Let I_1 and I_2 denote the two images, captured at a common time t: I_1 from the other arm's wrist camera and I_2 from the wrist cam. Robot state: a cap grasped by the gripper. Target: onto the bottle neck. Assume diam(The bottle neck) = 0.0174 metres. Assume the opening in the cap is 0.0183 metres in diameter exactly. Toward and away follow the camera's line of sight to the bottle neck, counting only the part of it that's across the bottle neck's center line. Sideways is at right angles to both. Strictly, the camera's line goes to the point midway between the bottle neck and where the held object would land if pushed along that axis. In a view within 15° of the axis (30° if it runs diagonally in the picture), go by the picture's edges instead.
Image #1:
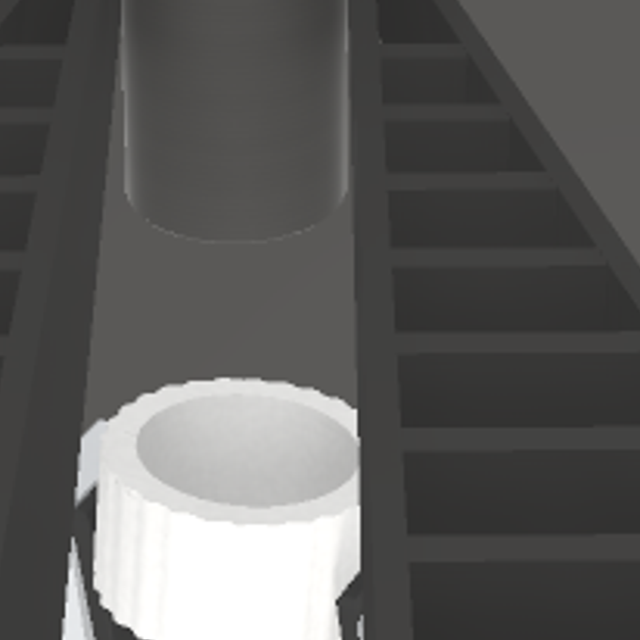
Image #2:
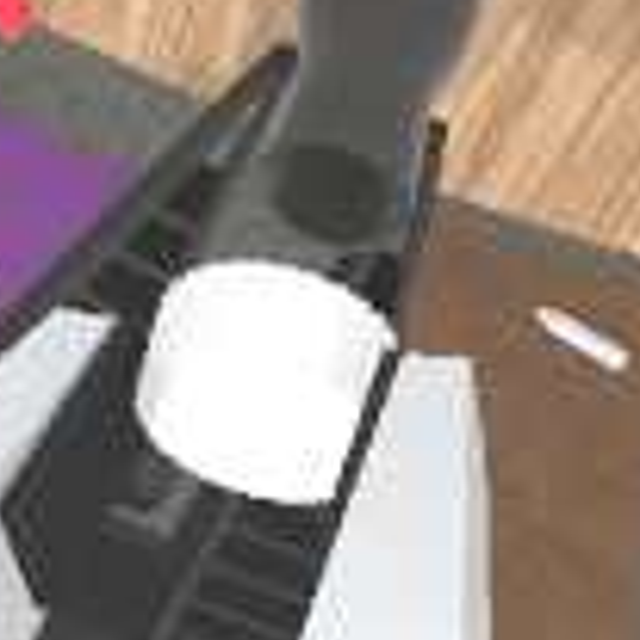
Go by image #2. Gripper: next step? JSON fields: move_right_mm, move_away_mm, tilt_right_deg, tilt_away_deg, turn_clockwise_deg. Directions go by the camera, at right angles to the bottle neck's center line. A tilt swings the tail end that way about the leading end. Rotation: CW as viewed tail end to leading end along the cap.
{"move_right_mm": 1.3, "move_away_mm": -2.6, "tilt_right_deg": -3, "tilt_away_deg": -6, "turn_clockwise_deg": 0}
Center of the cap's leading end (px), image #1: (248, 448)
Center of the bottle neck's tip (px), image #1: (236, 190)
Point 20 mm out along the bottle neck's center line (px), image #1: (238, 406)
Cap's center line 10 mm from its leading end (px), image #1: (240, 557)
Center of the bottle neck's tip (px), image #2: (332, 196)
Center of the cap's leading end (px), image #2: (279, 340)
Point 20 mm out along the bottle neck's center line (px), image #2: (300, 314)
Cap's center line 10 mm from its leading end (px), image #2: (265, 417)
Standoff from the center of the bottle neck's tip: 22.0 mm
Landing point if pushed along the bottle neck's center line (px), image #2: (316, 209)
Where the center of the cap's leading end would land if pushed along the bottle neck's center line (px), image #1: (246, 208)
